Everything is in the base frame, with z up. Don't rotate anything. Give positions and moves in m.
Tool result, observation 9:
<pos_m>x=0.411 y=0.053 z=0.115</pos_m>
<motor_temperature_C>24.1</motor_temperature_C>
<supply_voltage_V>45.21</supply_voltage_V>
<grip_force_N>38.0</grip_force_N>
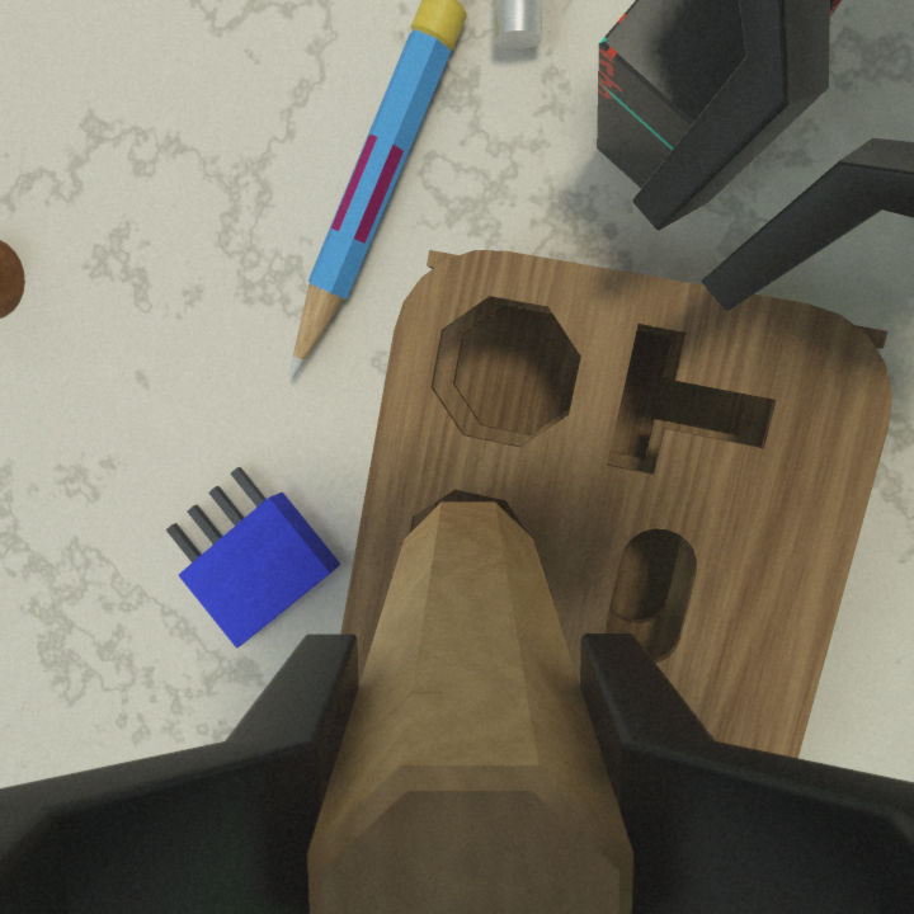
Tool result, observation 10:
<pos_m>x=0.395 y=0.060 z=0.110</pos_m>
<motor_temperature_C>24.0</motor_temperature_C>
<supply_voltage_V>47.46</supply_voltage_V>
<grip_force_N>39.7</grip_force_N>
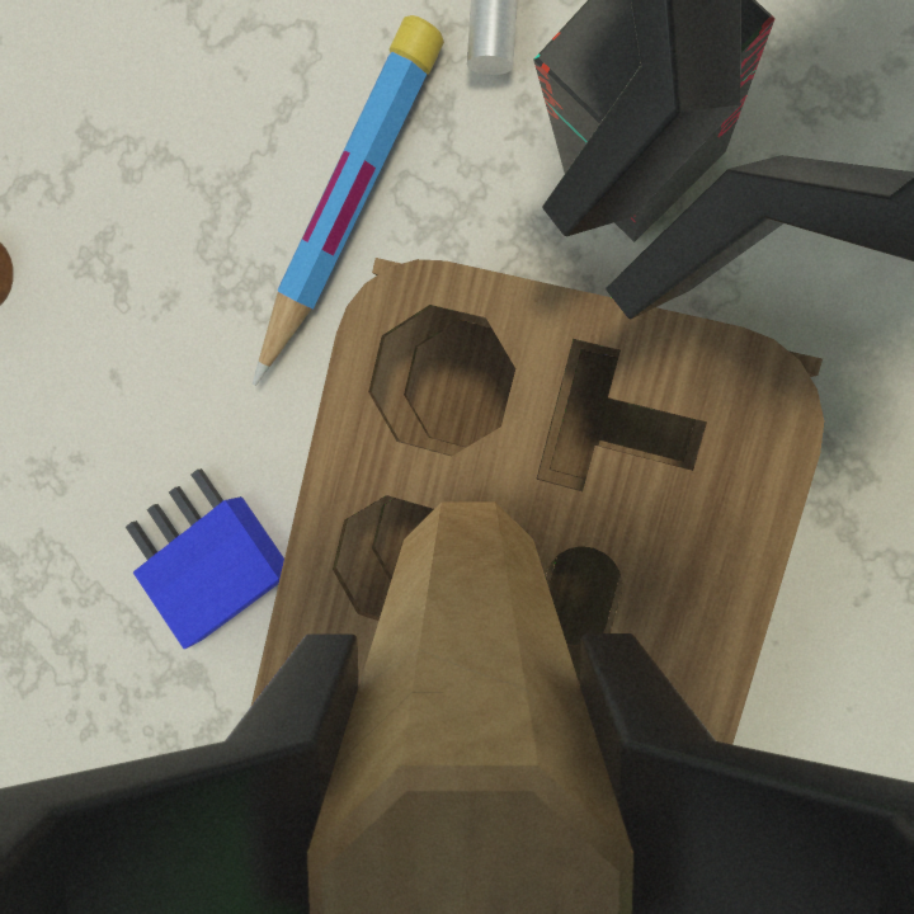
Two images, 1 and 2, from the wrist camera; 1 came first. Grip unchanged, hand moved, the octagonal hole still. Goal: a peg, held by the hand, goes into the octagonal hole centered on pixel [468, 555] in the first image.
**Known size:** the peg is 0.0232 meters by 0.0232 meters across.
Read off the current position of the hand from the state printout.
x=0.395 y=0.060 z=0.110
